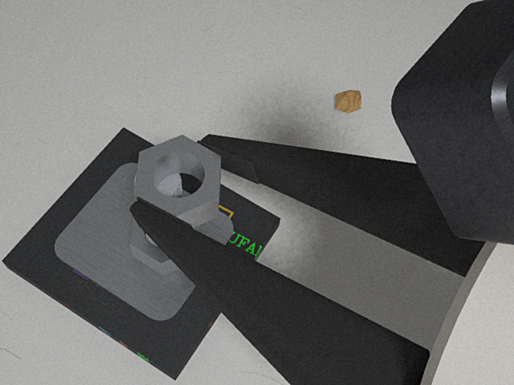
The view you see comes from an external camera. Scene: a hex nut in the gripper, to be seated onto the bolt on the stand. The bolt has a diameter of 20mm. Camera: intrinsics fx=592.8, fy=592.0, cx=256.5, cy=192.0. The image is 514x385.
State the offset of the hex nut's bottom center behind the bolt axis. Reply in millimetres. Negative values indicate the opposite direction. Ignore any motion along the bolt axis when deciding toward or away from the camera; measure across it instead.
-8.5

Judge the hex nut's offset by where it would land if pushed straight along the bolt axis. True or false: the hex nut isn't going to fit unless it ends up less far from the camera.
False

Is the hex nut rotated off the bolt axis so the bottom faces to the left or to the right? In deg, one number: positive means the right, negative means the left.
+0.8

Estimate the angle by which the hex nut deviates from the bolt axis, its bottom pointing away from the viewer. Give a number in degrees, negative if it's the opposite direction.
+0.7

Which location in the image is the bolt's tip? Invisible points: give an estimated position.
(157, 179)

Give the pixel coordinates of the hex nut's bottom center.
(180, 194)

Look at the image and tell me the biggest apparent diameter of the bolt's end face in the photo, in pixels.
44 px

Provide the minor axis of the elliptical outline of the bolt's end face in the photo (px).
37 px

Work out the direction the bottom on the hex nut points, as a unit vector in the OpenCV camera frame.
[-0.06, 0.46, 0.88]

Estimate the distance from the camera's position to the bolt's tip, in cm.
25.1 cm

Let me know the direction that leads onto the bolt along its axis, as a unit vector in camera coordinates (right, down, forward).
[-0.07, 0.47, 0.88]

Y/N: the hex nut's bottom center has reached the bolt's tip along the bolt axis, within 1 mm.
yes

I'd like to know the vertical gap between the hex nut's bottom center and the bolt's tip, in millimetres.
0.5 mm

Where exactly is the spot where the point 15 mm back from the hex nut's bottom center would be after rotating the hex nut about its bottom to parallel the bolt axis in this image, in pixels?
(179, 176)

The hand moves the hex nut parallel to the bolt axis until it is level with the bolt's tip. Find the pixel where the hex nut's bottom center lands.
(180, 195)
